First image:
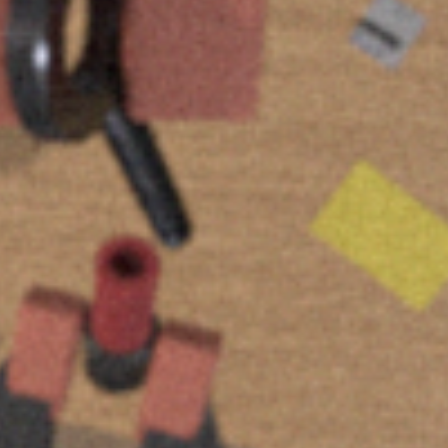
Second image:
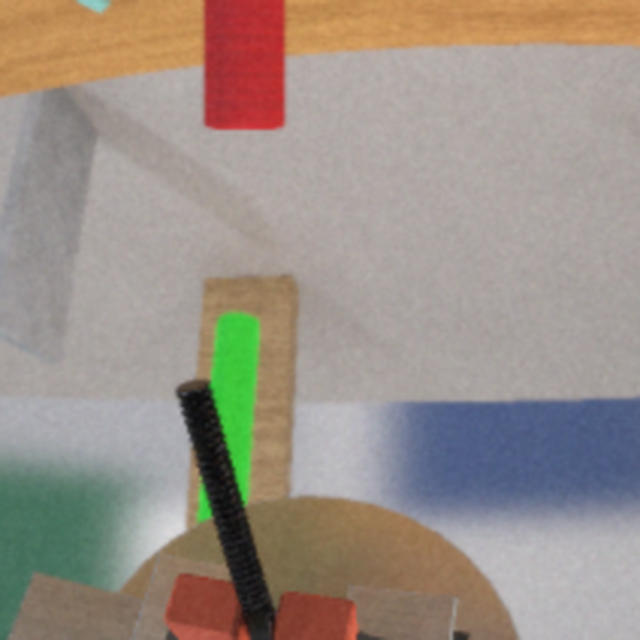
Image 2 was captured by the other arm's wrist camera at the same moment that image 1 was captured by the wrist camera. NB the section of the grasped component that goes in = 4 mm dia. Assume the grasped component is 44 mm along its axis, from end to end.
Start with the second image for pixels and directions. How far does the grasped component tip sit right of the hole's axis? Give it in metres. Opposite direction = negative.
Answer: -0.0057

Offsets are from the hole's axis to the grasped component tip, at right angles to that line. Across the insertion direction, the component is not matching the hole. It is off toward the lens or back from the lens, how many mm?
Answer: Toward the lens, 6.6 mm.

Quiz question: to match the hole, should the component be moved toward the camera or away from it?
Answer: Away from it

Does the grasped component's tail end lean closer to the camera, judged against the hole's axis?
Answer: yes

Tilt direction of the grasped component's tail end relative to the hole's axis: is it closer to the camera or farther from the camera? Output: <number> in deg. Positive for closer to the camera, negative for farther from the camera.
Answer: 6
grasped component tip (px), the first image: (174, 232)
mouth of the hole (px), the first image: (127, 262)
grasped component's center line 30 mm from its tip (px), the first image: (98, 73)
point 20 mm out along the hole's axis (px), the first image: (135, 187)
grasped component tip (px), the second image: (192, 384)
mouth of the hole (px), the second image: (244, 128)
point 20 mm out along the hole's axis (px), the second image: (244, 312)
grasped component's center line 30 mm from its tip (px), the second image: (258, 614)
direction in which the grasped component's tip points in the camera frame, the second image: [-0.24, -0.95, -0.22]
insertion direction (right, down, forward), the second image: [0.00, -0.95, -0.32]
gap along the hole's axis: 0.0257 m
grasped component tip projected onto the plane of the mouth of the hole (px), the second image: (187, 131)
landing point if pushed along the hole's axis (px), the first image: (157, 323)
